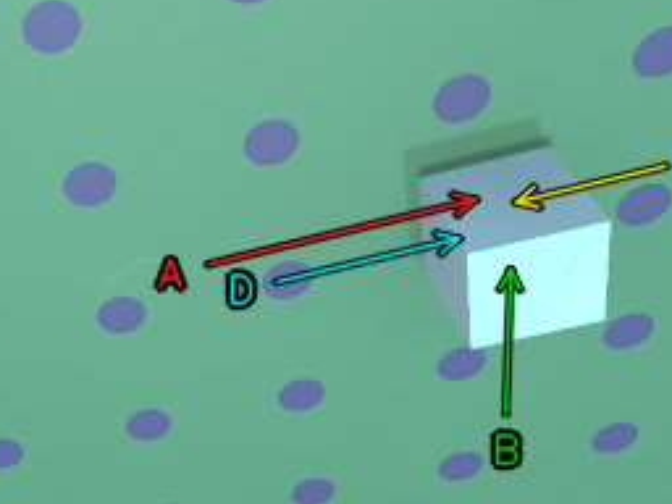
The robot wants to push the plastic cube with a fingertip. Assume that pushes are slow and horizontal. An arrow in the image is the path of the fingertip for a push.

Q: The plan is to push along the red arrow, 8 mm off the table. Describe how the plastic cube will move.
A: It slides, and turns clockwise by about 15° (seen from above).
